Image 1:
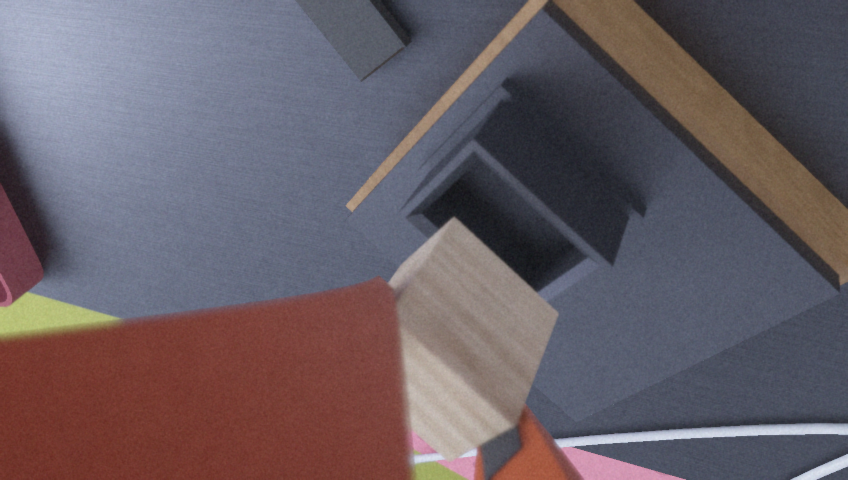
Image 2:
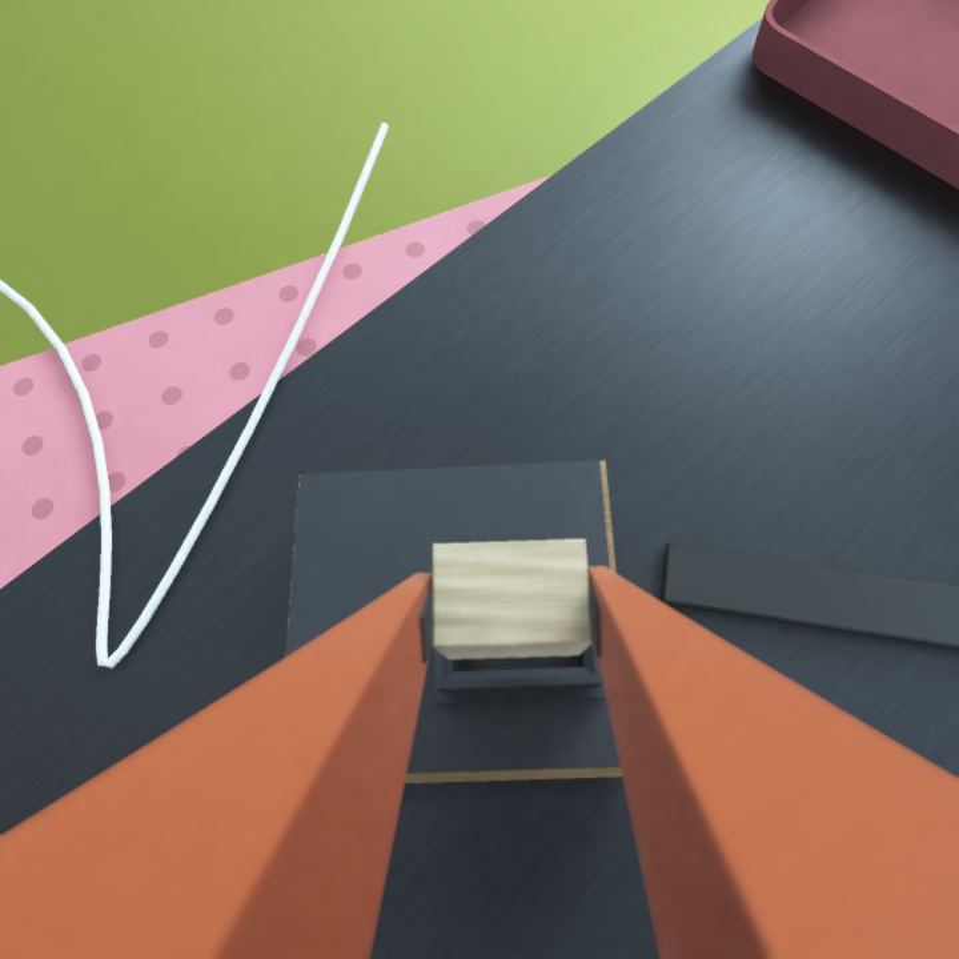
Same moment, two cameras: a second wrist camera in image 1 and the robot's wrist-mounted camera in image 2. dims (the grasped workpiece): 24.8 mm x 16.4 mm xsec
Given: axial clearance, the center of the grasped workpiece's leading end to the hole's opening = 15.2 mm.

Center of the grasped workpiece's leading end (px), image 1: (477, 287)
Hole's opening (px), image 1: (498, 240)
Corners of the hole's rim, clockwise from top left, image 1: (417, 219), (475, 163), (585, 263), (519, 309)
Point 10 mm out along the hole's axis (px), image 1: (482, 271)
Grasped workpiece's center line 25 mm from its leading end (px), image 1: (426, 382)
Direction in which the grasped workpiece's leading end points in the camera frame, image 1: [0.37, -0.53, 0.76]
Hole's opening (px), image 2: (516, 621)
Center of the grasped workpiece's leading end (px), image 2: (512, 614)
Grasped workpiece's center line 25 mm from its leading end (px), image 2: (510, 594)
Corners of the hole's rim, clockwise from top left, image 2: (451, 579), (577, 574), (584, 665), (451, 670)
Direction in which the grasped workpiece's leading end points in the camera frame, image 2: [0.03, 0.32, 0.95]
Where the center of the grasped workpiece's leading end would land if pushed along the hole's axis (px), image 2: (514, 626)
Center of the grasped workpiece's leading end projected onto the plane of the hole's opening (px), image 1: (503, 239)
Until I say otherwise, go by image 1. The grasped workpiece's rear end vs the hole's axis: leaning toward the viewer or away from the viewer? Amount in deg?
Toward, 3 degrees
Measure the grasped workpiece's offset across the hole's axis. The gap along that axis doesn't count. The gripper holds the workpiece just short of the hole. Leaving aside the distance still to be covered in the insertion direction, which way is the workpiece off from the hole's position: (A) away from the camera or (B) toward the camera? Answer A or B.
B
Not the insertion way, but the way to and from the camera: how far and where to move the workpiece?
1 mm farther from the camera
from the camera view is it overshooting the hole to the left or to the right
to the right
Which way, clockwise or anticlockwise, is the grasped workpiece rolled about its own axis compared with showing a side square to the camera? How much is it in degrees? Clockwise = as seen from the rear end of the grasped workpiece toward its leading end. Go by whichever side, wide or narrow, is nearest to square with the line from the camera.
Clockwise, 18 degrees
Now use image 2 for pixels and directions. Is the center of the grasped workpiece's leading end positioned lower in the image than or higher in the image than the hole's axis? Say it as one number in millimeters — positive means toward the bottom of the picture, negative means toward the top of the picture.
1
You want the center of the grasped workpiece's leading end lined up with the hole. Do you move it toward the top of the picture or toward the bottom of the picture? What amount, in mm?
Up, 1 mm
